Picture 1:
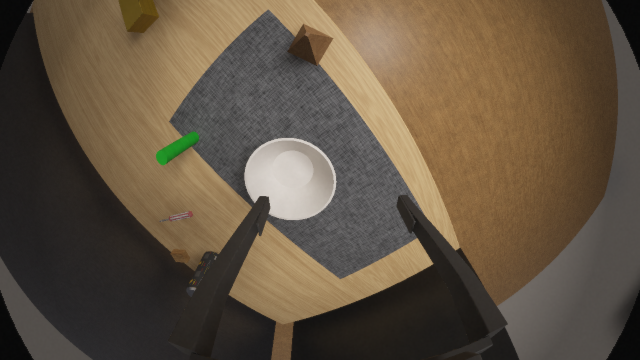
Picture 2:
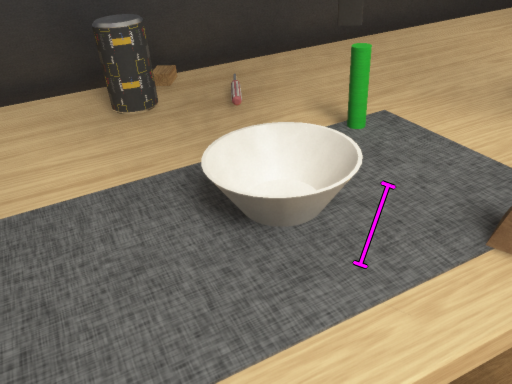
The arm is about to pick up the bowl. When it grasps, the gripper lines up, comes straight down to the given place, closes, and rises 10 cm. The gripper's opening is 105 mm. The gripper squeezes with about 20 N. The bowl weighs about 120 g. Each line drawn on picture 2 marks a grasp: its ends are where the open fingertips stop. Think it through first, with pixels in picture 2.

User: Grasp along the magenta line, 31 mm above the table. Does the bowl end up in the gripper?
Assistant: Open fingertips: [360, 264] and [388, 185]
Way in: clear.
Between the pads: nothing. They close 17 mm to the side of it.
Answer: No
